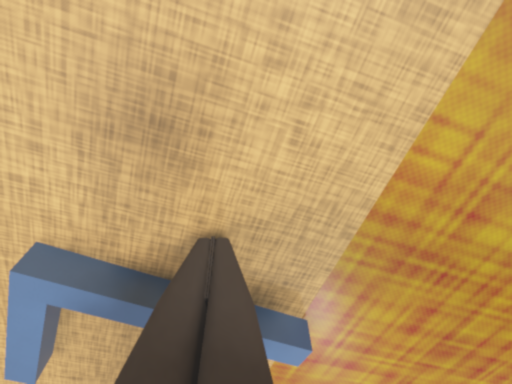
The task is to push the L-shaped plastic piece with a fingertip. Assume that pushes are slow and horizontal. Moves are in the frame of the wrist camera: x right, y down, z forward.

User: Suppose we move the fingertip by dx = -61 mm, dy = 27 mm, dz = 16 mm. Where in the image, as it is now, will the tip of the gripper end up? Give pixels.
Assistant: (87, 300)

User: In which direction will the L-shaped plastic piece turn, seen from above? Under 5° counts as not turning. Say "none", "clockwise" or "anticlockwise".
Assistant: anticlockwise
